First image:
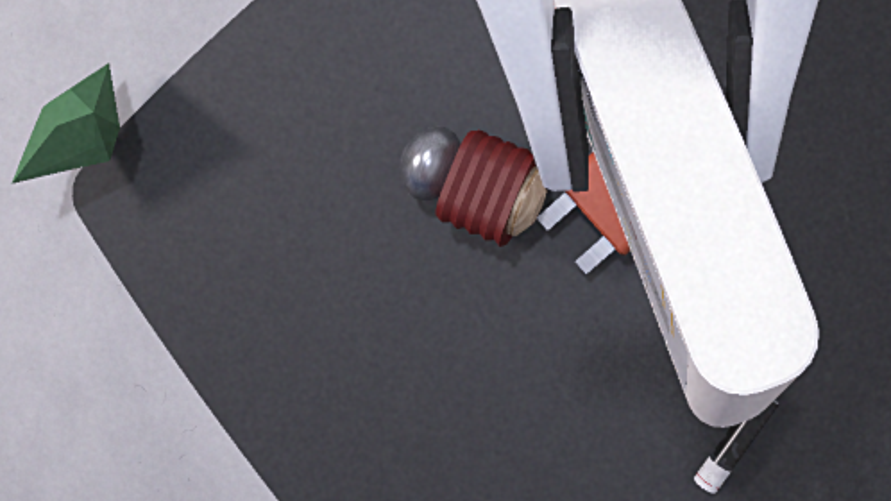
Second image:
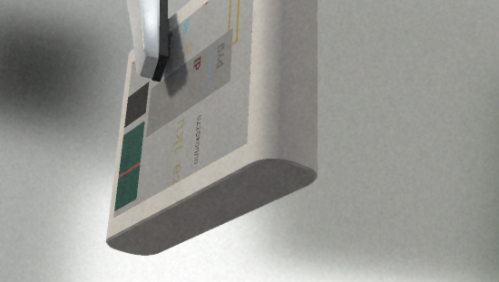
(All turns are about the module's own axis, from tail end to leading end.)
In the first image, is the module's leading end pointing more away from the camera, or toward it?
Away

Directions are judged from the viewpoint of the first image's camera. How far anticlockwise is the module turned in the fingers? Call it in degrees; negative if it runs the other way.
18

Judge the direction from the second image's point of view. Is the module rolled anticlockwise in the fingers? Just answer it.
No

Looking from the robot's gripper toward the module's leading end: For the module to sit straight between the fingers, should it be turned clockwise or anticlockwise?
Clockwise

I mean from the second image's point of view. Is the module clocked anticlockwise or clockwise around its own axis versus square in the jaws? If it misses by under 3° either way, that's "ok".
Clockwise
